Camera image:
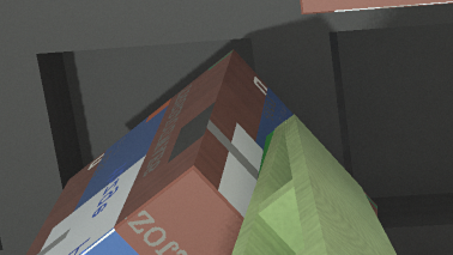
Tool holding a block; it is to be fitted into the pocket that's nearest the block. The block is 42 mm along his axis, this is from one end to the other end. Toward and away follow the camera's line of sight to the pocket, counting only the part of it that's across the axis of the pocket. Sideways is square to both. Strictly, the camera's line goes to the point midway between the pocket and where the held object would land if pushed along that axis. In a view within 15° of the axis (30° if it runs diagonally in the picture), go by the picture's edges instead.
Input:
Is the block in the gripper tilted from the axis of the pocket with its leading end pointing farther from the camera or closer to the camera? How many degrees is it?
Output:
Farther, 2°
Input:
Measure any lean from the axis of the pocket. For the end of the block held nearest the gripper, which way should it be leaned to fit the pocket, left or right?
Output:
left
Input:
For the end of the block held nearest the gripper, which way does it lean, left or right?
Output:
right
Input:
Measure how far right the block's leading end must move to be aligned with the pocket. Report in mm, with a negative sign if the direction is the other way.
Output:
-14.3
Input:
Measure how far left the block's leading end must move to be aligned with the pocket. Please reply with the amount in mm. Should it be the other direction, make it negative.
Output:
14.3
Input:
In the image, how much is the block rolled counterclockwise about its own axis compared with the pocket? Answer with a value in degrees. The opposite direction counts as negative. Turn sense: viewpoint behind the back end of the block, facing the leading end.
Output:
34
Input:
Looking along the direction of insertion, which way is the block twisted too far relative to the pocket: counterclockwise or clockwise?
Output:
counterclockwise
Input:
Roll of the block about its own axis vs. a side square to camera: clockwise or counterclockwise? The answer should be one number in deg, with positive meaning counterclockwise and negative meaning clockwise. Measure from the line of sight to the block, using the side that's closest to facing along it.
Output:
-35
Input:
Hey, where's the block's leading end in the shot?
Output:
(224, 191)
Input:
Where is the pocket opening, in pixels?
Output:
(159, 145)
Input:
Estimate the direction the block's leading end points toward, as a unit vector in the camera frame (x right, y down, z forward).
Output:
[0.00, -0.24, 0.97]
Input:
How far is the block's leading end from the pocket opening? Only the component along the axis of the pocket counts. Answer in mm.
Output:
6.7 mm
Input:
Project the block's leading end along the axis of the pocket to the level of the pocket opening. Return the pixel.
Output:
(231, 172)
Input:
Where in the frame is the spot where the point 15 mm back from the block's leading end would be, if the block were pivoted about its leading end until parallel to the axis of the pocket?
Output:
(206, 239)
